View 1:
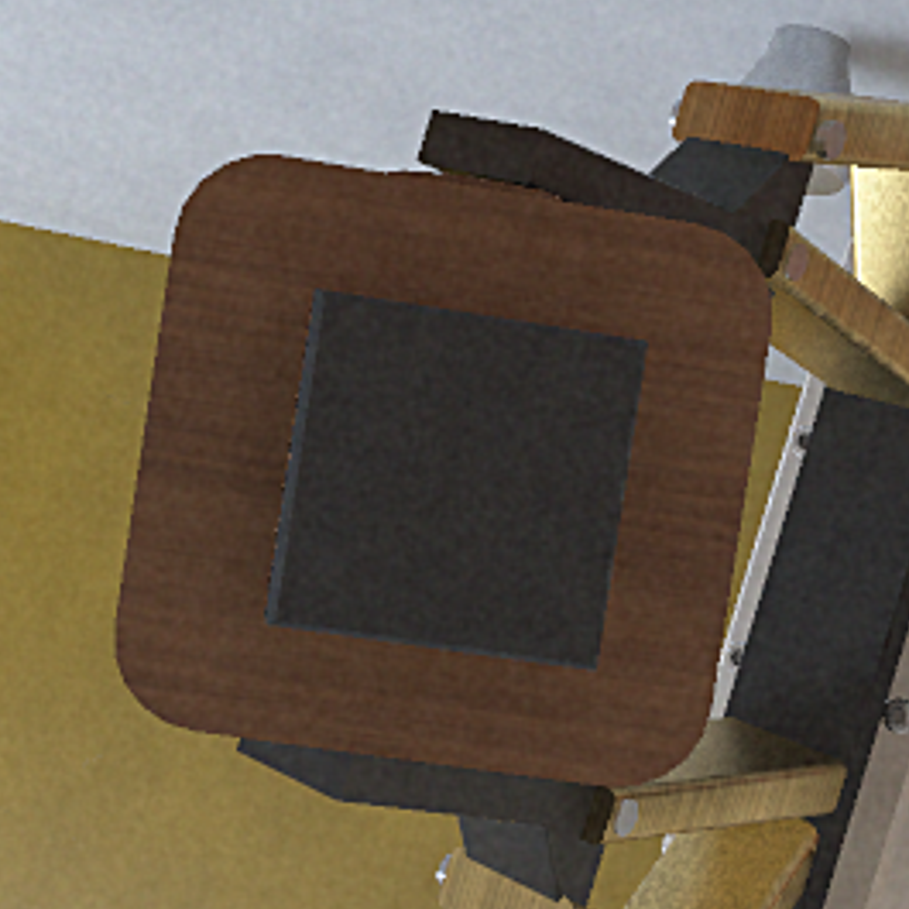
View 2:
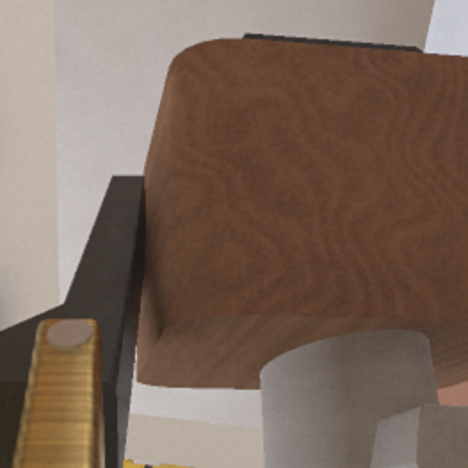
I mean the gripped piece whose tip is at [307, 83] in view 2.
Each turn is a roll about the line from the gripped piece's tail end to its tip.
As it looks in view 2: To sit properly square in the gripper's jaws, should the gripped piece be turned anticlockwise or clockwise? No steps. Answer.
anticlockwise
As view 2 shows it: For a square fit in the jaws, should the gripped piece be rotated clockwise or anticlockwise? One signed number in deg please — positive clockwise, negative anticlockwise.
-8
